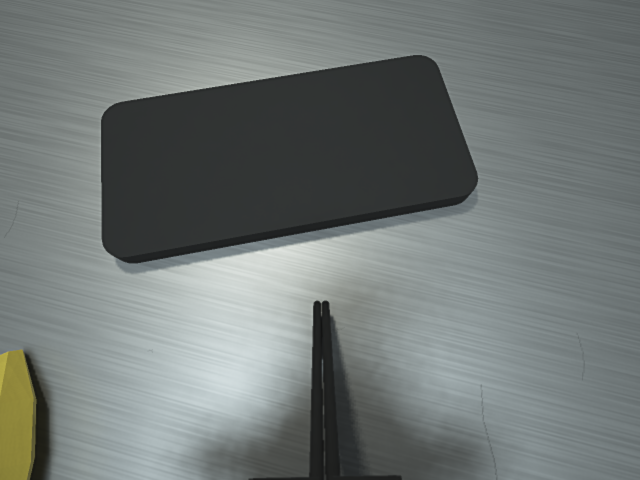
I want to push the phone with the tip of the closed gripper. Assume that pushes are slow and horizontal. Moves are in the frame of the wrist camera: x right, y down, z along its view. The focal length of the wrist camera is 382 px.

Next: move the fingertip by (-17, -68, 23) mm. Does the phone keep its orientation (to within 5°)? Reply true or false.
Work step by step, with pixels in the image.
The push goes from (321, 318) to (284, 159).
In the image, it goes mostly up.
The center of mass is at (284, 152).
The push's line passes through the center of mass.
Pushing up, through the center of mass, slides it with almost no turn.
Answer: true
